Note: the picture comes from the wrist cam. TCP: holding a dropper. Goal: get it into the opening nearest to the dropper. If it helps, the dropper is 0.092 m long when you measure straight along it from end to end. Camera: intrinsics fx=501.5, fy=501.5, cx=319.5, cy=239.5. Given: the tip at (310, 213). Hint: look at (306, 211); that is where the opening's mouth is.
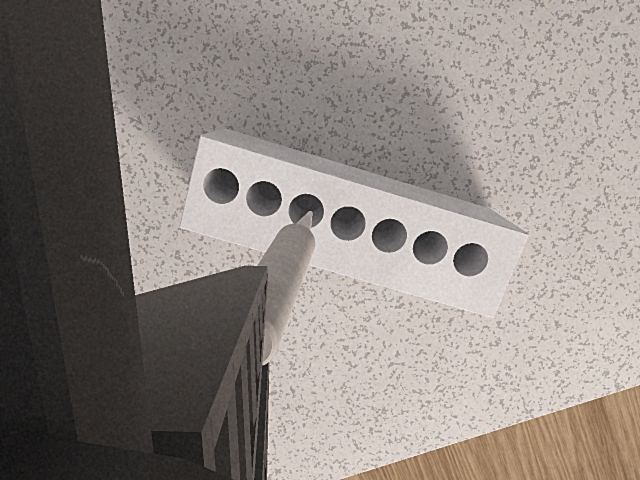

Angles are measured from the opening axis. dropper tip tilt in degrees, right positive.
6
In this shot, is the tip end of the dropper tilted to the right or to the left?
It's tilted to the right.
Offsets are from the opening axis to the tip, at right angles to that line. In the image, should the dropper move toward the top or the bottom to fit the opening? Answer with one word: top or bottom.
bottom
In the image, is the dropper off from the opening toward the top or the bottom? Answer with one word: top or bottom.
top
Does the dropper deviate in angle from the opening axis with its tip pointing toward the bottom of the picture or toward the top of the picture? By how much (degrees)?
up, 3 degrees
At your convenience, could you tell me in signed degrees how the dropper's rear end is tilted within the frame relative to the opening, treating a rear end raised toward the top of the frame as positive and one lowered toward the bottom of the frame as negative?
-3°
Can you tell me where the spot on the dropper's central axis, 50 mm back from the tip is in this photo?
(286, 261)
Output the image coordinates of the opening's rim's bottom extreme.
(306, 228)
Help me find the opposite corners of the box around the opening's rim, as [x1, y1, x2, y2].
[288, 193, 323, 228]
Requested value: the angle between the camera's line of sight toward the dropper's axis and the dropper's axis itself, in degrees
17 degrees
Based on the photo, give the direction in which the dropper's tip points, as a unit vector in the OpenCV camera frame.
[0.11, -0.31, 0.95]
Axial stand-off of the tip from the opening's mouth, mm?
Hard to tell when looking along the axis: roughly 3 to 23 mm. A side view would settle it.
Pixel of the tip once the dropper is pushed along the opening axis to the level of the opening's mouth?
(311, 205)
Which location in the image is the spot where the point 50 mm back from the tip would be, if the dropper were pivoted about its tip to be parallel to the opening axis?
(304, 253)
